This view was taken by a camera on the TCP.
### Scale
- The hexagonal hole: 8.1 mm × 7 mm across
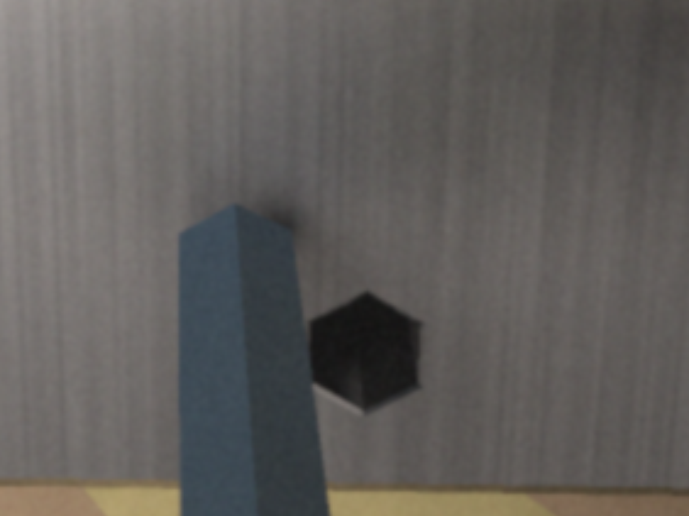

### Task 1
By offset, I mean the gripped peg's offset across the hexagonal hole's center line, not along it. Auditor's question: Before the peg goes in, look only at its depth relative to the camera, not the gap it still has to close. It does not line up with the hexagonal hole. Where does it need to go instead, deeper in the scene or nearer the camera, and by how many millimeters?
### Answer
Deeper in the scene, 8.0 mm

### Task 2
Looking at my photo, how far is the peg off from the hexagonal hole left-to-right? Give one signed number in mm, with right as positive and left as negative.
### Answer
-8.0 mm

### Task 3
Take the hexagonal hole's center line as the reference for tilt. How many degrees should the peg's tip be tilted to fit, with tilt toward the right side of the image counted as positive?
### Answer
4°

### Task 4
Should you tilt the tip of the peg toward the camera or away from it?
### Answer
away

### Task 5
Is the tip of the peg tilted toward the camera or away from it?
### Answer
toward

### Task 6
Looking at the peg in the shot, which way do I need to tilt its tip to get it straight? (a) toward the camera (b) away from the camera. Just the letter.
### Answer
b
